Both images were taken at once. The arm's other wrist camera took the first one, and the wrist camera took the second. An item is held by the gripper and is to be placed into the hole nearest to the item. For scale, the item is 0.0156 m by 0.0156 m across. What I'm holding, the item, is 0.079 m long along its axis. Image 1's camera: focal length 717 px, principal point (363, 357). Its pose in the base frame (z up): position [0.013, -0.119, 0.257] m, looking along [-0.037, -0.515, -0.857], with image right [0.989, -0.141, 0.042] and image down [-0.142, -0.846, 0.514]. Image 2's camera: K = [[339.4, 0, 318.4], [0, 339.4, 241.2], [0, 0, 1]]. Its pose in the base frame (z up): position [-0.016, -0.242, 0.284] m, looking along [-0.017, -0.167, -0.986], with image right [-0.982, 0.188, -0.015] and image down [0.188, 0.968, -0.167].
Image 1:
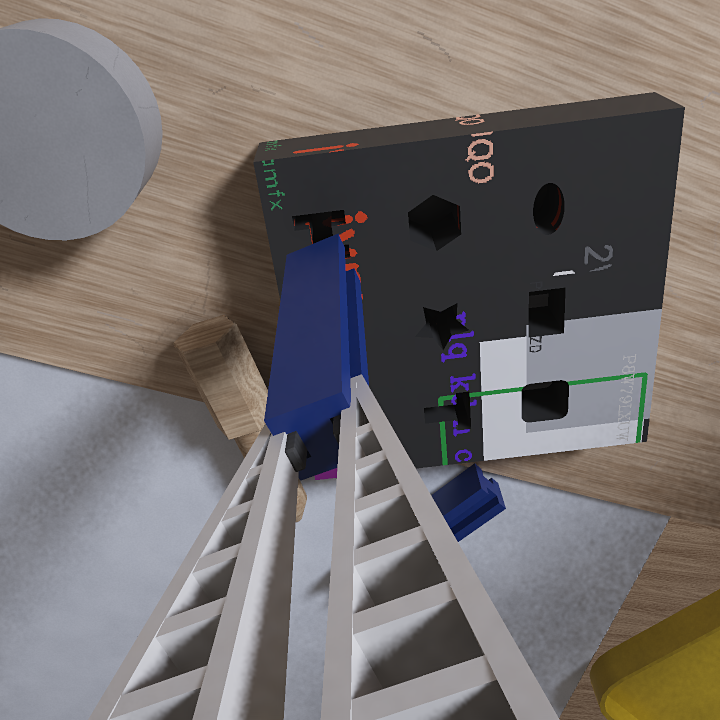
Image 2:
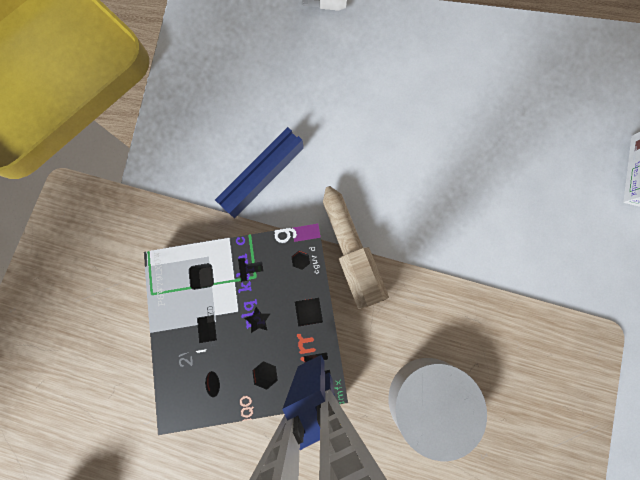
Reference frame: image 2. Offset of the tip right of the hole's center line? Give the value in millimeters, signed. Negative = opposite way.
-0.8
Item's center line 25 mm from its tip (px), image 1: (323, 308)
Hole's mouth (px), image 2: (317, 366)
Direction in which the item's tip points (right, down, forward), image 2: [0.01, 0.16, 0.99]
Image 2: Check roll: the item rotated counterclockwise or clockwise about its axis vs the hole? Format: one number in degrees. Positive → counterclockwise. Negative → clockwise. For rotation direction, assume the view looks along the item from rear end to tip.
16.1
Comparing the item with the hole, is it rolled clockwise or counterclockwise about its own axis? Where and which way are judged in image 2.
Counterclockwise
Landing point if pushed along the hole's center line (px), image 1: (324, 239)
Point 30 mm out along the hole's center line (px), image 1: (320, 278)
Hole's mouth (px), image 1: (321, 237)
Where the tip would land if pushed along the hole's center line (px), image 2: (316, 365)
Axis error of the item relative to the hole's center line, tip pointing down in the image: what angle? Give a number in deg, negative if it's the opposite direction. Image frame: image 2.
-0.3
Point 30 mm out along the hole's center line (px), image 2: (316, 376)
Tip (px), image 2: (315, 372)
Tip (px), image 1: (324, 268)
